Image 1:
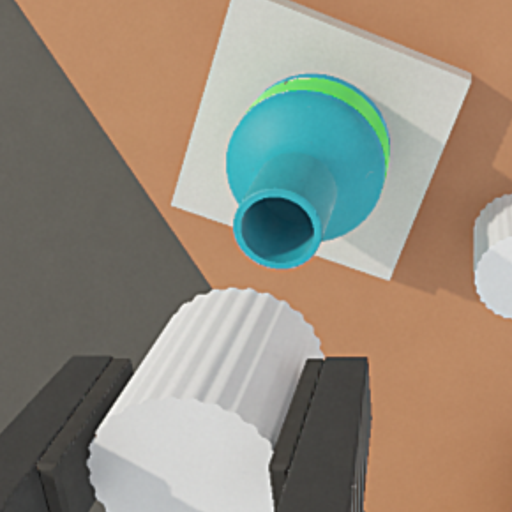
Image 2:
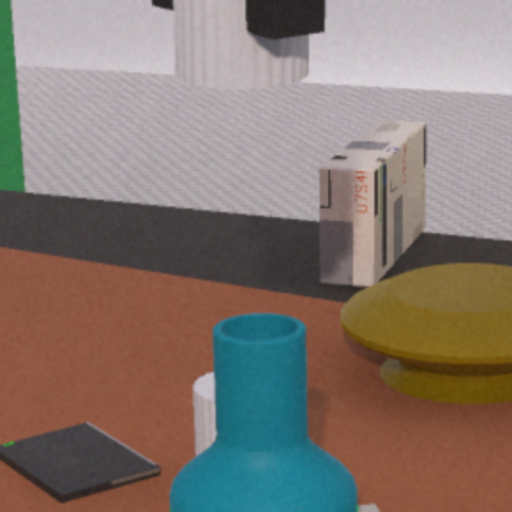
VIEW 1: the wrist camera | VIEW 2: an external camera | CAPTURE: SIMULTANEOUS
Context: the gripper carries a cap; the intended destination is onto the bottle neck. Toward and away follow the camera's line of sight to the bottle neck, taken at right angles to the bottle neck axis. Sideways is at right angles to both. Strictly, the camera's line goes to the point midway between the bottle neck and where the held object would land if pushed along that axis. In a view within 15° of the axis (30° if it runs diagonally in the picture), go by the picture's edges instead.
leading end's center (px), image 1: (244, 358)
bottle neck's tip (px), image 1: (277, 230)
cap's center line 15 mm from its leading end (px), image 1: (211, 426)
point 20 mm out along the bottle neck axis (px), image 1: (252, 283)
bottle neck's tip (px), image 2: (259, 327)
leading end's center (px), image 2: (241, 74)
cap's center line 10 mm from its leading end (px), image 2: (241, 11)
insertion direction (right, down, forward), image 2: [0.05, 0.93, 0.37]
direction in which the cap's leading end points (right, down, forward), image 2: [0.03, 0.92, 0.40]
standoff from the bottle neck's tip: 42 mm
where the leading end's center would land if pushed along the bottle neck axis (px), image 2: (248, 322)
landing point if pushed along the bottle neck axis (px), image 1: (297, 230)

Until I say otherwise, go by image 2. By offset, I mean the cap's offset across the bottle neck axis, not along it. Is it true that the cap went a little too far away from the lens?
Yes

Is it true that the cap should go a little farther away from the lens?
No
